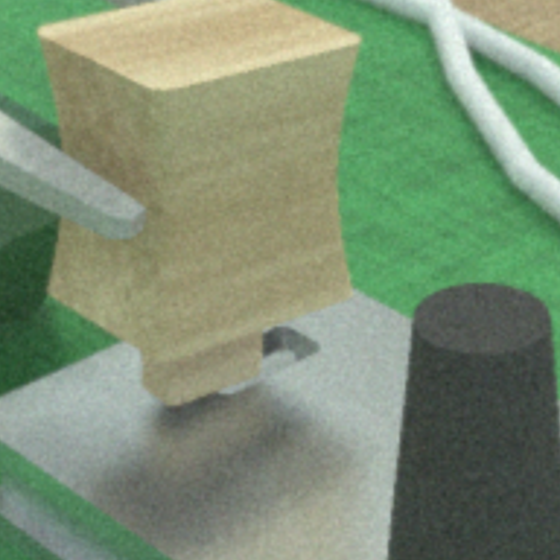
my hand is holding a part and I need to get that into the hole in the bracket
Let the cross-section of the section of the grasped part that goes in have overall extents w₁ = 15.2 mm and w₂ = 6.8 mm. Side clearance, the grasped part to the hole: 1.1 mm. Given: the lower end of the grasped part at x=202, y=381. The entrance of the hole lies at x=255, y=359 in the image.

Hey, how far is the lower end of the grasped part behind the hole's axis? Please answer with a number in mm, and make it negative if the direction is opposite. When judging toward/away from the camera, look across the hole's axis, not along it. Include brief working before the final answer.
Tip at x=202, y=381, hole at x=255, y=359
Gap along the axis ≈ 1.4 mm
Pushed straight in, it lands at x=202, y=390
Its miss has a component of 27.8 px toward the viewer
Scale that way ≈ 4.08 px/mm
Offset = 27.8 / 4.08 = 6.8 mm
=> -6.8
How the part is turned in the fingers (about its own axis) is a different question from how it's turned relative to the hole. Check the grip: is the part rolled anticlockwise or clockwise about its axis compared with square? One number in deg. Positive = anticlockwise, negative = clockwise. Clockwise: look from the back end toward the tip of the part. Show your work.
Across its tip, its midline runs from x=156, y=397 to x=246, y=365
Square in the fingers, that would run from x=165, y=402 to x=237, y=361
So it's rolled about 13° clockwise
=> -13
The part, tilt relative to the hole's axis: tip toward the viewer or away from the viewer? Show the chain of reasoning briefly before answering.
Tip at x=202, y=381
30 mm back along its center line: x=201, y=167
If it were straight, that would be at x=186, y=175
The difference has a component of 8.4 px away from the viewer
At about 3.74 px/mm, that's 8.4 / 3.74 = 2.2 mm
Its back end leans asin(2.2 / 30) = 4° that way, so its tip points toward the viewer
=> toward
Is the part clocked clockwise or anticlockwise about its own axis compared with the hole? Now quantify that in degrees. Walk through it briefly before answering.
Across its tip, its midline runs from x=156, y=397 to x=246, y=365
Matched to the hole, that would run from x=157, y=398 to x=245, y=365
So it's rolled about 1° clockwise
=> clockwise, 1 deg
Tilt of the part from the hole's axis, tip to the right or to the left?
left
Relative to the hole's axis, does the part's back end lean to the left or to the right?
right
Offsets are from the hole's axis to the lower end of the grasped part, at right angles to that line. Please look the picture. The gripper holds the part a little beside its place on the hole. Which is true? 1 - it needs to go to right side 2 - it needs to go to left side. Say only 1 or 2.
1
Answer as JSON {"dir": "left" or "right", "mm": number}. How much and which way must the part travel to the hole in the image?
{"dir": "right", "mm": 7.1}
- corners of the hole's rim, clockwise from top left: x=182, y=370, x=282, y=323, x=326, y=347, x=226, y=397
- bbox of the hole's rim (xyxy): [182, 323, 326, 397]
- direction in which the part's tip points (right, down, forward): [-0.07, 0.88, 0.48]
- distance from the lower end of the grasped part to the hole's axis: 9.9 mm
